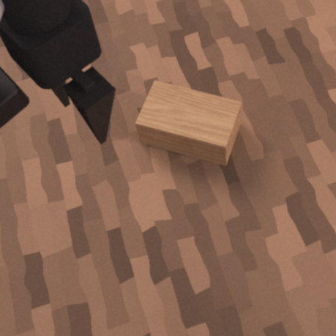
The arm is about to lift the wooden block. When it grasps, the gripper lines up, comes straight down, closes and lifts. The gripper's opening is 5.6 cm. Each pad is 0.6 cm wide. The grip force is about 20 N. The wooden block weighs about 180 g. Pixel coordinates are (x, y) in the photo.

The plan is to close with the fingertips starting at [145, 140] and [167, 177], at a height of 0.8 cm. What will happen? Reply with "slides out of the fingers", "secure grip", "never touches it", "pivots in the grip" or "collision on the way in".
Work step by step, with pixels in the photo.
Way in: a finger hits the wooden block at [141, 124].
Answer: collision on the way in
